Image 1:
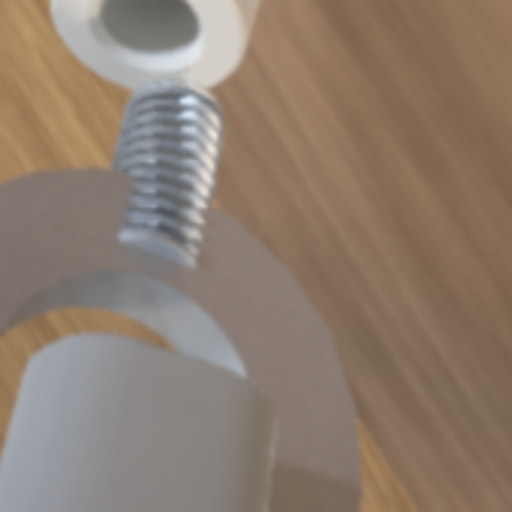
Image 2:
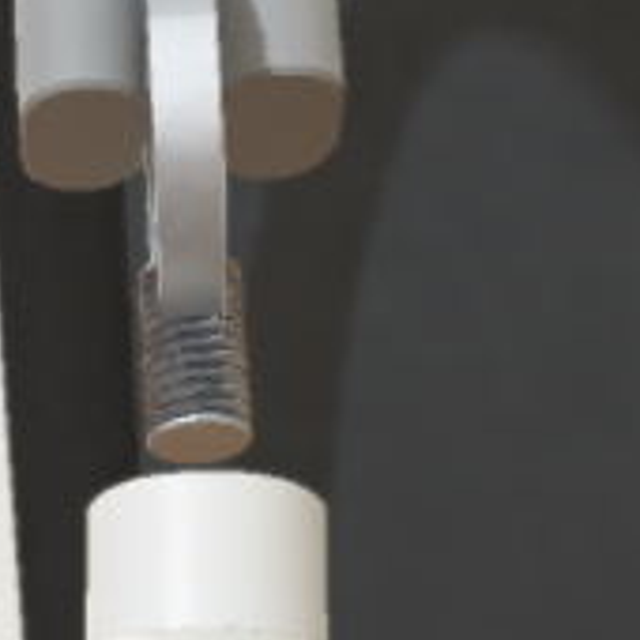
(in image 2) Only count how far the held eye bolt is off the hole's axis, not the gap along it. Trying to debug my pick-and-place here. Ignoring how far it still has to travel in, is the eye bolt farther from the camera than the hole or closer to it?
Farther
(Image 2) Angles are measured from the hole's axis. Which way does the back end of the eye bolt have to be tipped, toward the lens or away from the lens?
Toward the lens
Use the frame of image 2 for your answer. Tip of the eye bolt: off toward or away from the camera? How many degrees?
Toward, 5°
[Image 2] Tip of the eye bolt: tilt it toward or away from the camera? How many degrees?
Away, 5°
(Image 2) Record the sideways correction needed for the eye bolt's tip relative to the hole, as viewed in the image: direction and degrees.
Left, 3°
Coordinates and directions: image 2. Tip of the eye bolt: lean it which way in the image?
Left
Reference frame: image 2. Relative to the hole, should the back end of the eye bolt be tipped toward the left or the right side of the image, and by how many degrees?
Toward the right side, 3 degrees
